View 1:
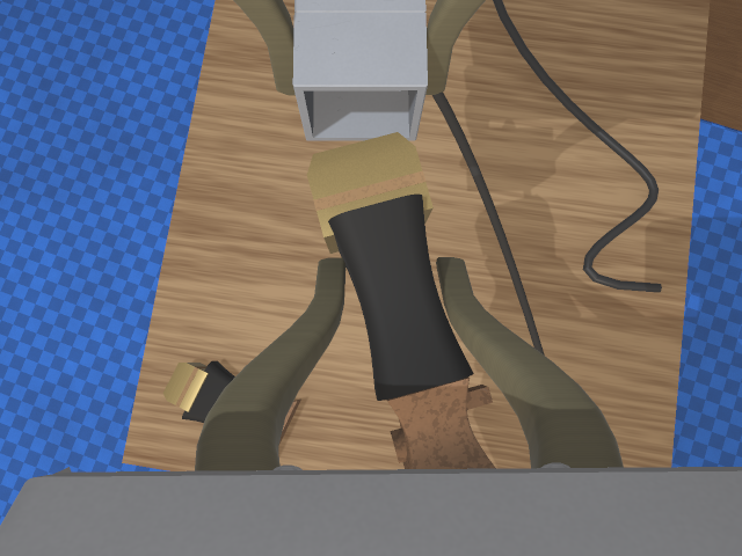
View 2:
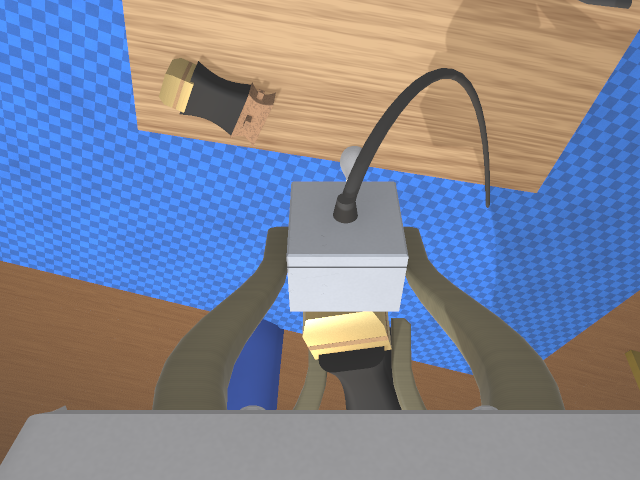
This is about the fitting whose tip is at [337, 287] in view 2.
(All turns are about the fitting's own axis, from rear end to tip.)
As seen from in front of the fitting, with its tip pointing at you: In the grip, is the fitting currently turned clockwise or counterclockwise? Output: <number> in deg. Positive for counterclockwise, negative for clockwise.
0
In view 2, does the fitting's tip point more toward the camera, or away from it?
toward
